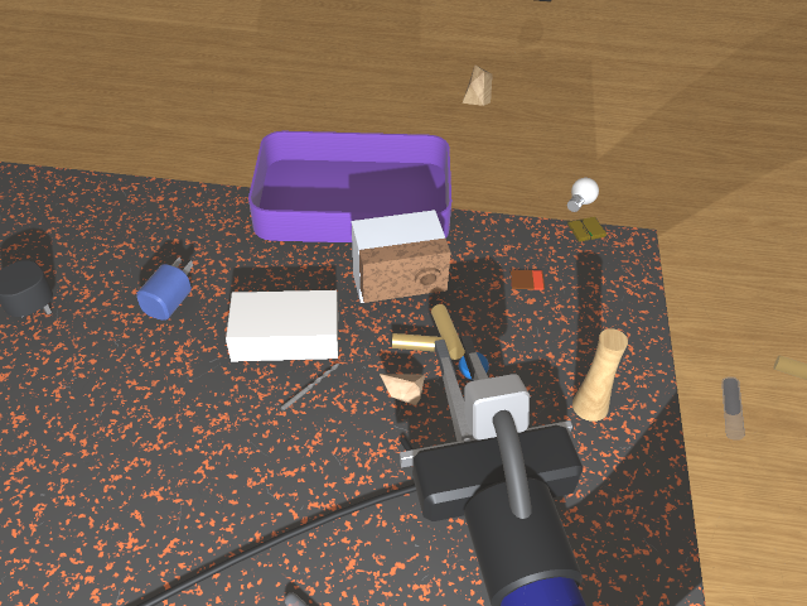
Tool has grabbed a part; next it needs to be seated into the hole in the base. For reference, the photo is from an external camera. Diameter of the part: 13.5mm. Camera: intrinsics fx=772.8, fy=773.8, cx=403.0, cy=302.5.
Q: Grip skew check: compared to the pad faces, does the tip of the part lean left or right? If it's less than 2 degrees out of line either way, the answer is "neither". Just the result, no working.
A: neither
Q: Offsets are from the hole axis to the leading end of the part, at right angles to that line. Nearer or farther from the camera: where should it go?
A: nearer
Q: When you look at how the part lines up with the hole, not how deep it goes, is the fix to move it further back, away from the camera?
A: No
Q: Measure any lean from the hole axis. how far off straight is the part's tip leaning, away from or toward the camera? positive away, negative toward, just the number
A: +9°
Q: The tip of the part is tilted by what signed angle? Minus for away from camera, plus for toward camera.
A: -9°
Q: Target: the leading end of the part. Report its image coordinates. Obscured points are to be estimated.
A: (438, 310)
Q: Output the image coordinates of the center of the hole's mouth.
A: (428, 280)
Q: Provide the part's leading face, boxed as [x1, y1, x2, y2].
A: [431, 304, 446, 316]
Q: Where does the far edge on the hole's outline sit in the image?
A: (430, 285)
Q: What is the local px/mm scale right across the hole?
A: 1.1
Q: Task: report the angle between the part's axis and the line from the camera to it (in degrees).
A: 41 degrees
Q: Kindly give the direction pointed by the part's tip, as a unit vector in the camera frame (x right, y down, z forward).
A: [-0.22, -0.60, 0.77]
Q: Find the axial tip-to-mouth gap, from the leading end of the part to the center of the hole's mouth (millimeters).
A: 34.5 mm
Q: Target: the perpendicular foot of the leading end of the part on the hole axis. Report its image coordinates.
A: (438, 308)
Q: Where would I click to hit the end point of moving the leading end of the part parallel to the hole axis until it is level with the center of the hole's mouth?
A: (429, 282)
